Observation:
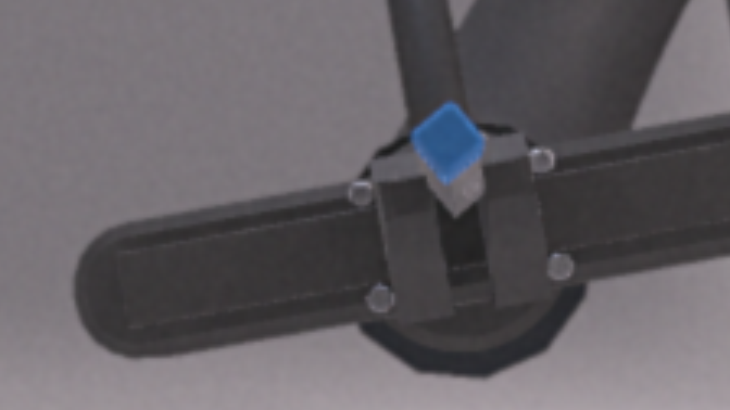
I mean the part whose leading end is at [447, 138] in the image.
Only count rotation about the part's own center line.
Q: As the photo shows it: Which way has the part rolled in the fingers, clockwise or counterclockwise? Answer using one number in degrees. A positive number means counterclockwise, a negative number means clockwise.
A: 30
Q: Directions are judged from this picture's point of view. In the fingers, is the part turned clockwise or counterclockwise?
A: Counterclockwise
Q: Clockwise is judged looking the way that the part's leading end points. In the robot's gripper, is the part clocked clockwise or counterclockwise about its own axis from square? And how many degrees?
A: Clockwise, 30°
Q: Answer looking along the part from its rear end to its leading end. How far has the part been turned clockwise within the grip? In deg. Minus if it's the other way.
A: 30
